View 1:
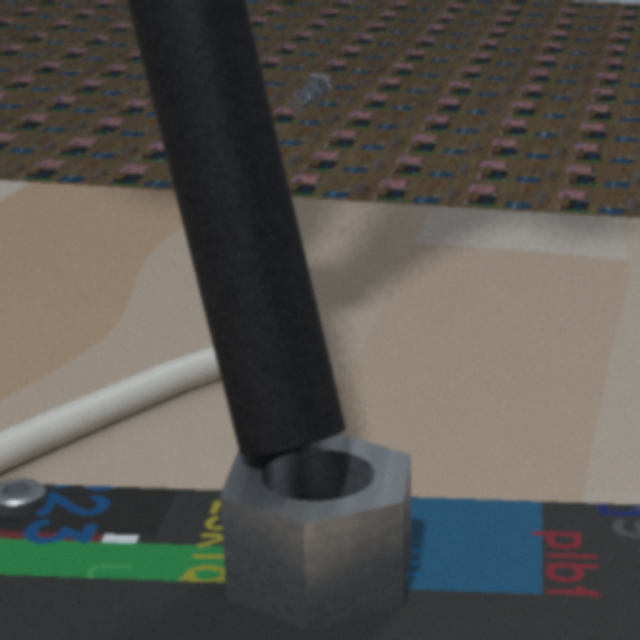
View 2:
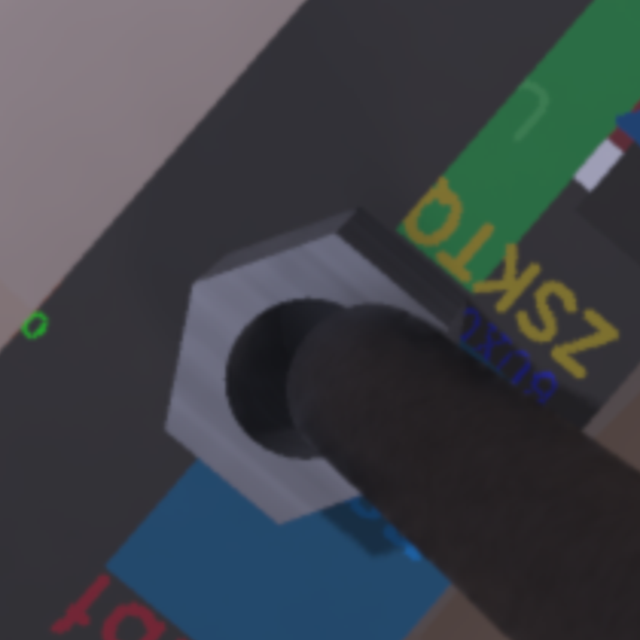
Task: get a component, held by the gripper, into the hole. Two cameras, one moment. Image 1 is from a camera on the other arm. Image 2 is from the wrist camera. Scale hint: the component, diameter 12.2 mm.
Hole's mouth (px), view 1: (318, 474)
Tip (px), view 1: (293, 440)
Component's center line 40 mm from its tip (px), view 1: (205, 80)
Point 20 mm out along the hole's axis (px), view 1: (313, 304)
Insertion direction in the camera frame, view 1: [-0.02, 0.89, 0.45]
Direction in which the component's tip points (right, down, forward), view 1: [0.21, 0.96, 0.18]
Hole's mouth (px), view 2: (307, 378)
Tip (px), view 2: (367, 383)
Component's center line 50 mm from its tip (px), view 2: (543, 528)
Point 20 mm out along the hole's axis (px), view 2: (259, 438)
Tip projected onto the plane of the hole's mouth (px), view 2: (371, 377)
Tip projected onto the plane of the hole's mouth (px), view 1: (293, 458)

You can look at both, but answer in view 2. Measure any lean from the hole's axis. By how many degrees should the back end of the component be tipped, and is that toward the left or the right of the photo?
21°, toward the left.

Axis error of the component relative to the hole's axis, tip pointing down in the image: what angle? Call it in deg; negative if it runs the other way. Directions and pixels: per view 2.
1

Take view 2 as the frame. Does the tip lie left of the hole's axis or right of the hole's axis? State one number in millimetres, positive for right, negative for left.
5

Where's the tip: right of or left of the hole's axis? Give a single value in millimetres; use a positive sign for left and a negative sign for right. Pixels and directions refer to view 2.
-5

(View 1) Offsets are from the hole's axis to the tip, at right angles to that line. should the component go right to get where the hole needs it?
yes

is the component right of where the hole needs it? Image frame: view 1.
no

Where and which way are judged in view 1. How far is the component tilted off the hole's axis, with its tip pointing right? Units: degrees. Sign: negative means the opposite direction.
11

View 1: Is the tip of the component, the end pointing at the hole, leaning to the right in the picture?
Yes
